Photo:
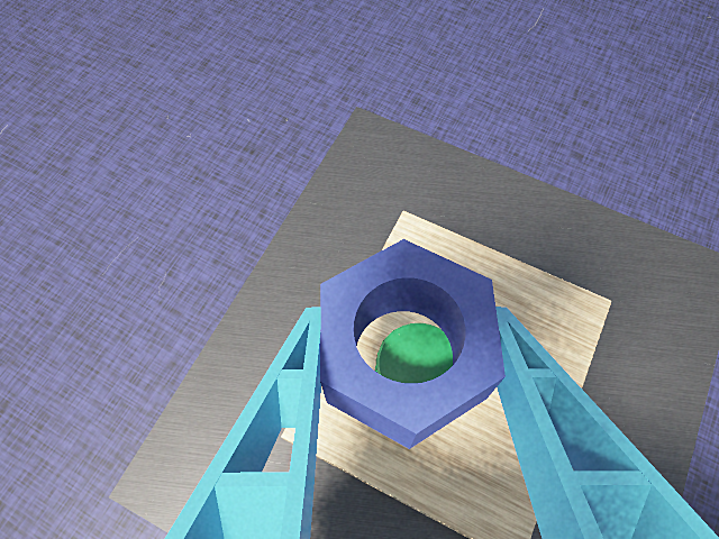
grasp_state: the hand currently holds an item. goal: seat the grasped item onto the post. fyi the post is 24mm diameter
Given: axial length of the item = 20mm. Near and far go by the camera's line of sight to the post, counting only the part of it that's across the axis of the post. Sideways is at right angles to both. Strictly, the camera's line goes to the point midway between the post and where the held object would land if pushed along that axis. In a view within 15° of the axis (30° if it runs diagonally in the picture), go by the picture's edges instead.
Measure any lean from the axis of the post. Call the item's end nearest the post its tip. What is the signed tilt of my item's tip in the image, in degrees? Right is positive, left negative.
2°

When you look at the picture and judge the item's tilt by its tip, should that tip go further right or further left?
The tip should go further left.

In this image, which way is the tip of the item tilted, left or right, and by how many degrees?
Right, 2 degrees

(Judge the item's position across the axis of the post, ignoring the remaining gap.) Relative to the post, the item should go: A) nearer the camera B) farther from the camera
B

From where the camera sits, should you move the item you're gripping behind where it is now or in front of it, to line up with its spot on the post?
Behind

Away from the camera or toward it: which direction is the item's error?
Toward the camera.

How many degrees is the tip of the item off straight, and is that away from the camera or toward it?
2°, toward the camera

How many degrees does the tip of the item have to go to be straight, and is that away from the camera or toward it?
2°, away from the camera

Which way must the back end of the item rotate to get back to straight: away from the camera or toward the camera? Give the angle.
Toward the camera, 2°

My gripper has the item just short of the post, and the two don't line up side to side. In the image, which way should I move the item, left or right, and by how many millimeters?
Right, 4.6 mm

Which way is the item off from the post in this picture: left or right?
left

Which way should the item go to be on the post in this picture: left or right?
right
